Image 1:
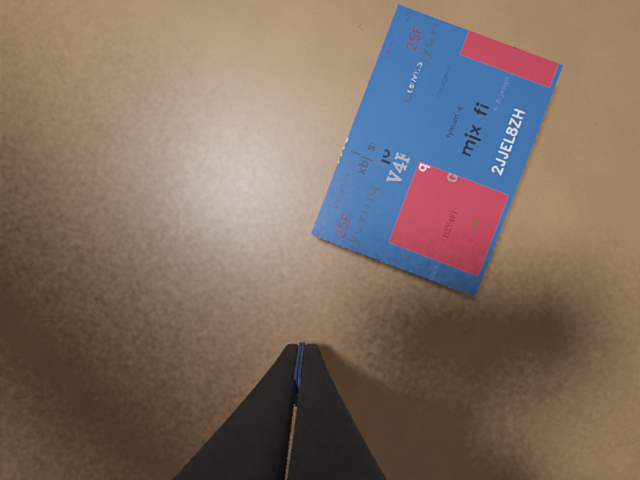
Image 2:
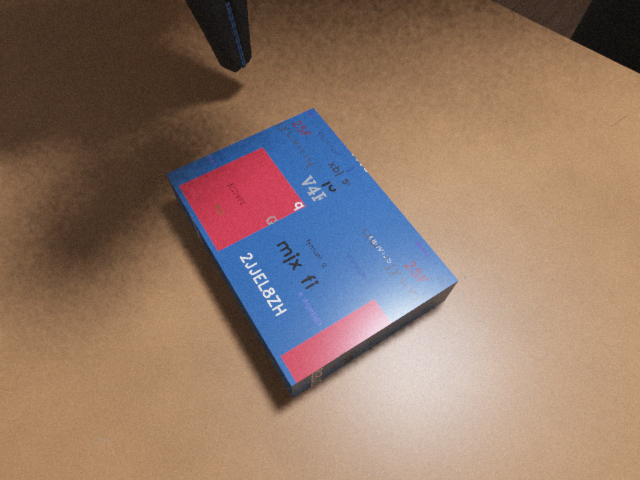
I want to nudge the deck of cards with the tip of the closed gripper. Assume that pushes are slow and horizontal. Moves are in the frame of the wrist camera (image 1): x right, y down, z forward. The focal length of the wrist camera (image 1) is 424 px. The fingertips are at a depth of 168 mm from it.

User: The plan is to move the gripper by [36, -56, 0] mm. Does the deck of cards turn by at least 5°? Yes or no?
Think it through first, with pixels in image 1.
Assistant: The push goes from [302, 354] to [394, 212].
In image 1, it goes mostly up.
The center of mass is at [430, 155]. Projected to the push's height, it's at [433, 152].
The push's line passes through the center of mass.
Pushing up, through the center of mass, slides it with almost no turn.
Answer: No

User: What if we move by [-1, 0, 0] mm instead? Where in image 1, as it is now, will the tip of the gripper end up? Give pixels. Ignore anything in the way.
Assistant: [300, 354]
